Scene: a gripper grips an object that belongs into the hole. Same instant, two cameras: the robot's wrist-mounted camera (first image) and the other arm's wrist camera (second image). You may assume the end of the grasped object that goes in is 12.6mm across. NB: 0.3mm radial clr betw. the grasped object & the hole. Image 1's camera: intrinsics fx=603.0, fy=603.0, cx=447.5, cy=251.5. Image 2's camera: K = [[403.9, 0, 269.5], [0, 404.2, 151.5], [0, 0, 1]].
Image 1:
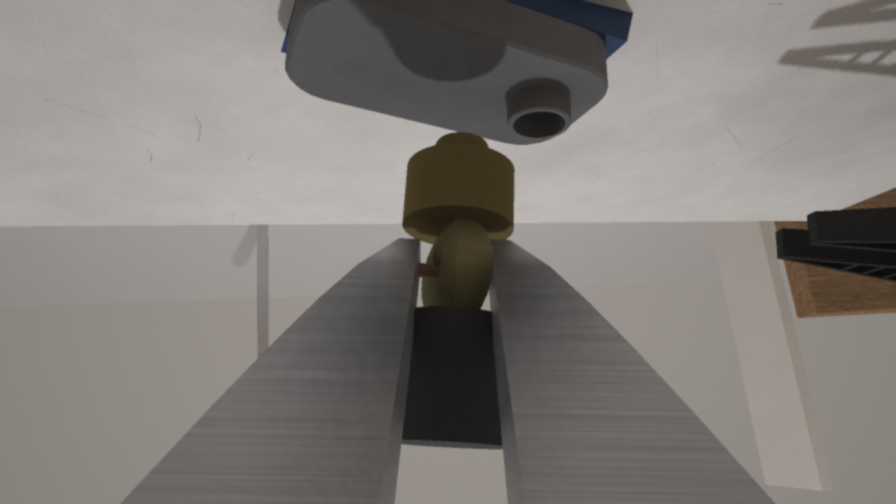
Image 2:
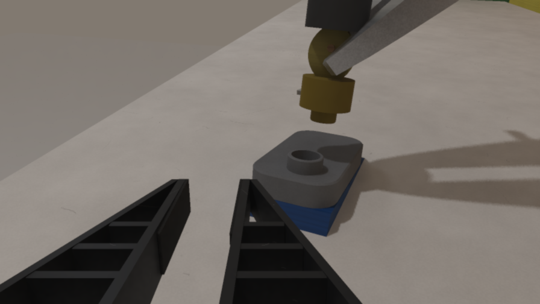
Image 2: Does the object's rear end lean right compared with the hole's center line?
Yes
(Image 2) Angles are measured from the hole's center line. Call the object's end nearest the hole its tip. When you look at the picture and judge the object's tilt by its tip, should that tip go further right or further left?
The tip should go further right.
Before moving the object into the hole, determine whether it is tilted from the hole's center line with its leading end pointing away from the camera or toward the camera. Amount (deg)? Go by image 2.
2° toward
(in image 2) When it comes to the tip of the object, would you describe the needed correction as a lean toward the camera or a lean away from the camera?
Away
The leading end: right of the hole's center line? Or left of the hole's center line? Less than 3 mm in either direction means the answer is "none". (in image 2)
Right
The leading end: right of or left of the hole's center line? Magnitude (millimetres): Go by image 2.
6.1 mm right
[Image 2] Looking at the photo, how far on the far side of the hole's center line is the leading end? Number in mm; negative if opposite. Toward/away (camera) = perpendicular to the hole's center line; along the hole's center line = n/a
+20.7
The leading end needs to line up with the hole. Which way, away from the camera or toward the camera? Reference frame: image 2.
Toward
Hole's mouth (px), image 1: (539, 125)
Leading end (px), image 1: (462, 145)
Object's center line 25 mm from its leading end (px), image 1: (456, 245)
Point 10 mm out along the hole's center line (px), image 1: (540, 160)
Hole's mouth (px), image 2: (305, 155)
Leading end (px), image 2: (322, 120)
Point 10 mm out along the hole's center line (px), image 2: (308, 133)
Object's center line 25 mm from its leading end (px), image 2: (330, 68)
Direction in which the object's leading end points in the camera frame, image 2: [-0.10, 0.95, 0.31]
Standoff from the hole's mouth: 11.1 mm
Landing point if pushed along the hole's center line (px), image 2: (320, 142)
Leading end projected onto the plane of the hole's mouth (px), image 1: (462, 104)
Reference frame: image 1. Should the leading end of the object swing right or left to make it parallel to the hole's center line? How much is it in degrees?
2° left
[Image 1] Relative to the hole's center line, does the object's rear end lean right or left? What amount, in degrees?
2° left
